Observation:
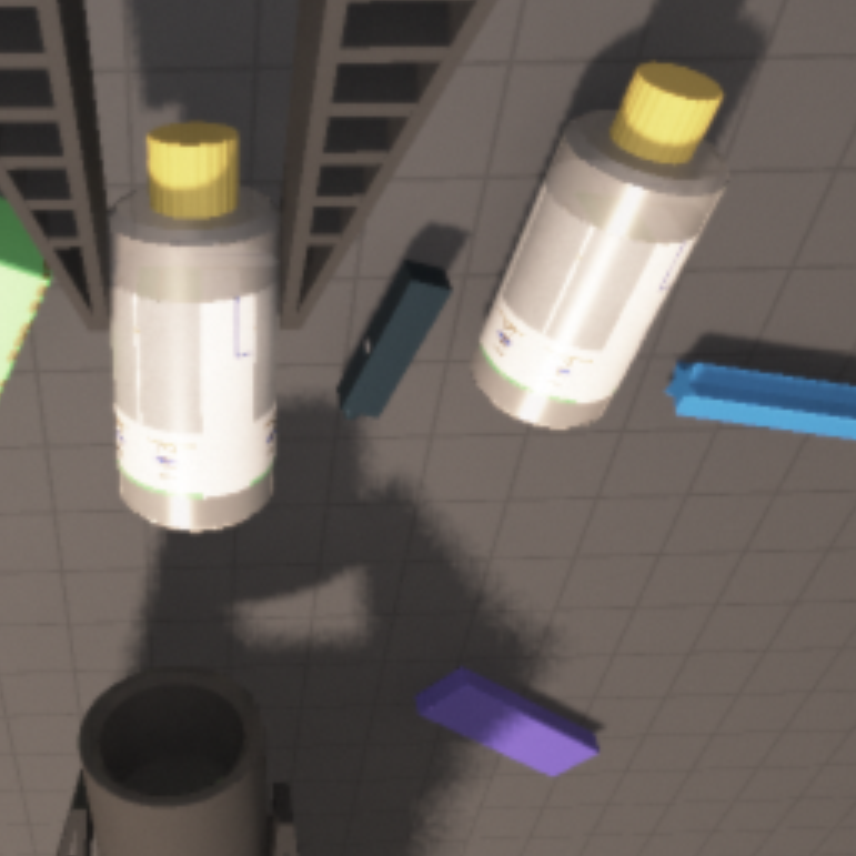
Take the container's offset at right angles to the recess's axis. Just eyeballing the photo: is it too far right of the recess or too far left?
It's too far right.

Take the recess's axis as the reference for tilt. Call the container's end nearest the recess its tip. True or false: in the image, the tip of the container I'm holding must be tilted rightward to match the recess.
True

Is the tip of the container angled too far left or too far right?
Too far left

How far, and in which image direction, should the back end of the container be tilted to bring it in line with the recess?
4° to the left
